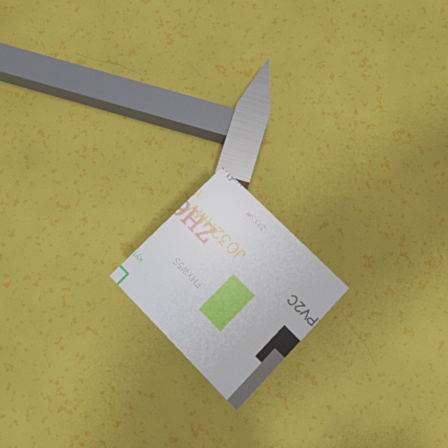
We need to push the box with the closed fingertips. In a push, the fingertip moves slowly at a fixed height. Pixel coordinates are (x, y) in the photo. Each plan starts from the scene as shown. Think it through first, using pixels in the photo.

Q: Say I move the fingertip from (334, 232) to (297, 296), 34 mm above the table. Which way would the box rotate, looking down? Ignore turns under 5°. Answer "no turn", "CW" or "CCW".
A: Center of mass: (228, 281)
Looking along the push, its line passes 40 mm left of the center of mass.
Pushing on the left turns it clockwise.
Answer: CW

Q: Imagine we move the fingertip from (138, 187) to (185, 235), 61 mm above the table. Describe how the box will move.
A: Center of mass: (228, 281)
Looking along the push, its line passes 1 mm left of the center of mass.
That leaves almost no lever to turn it.
Answer: It slides along with almost no turn.
